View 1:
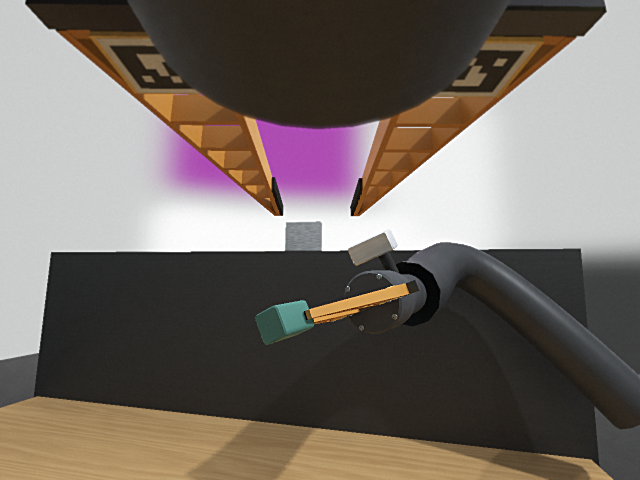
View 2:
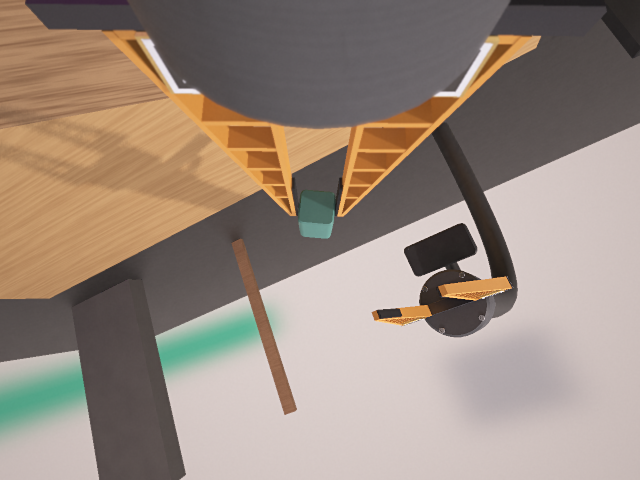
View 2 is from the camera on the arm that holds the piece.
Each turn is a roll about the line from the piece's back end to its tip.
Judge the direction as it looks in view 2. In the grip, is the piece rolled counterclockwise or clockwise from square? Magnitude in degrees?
5° clockwise
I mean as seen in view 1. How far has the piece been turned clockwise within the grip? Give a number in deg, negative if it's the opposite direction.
-5
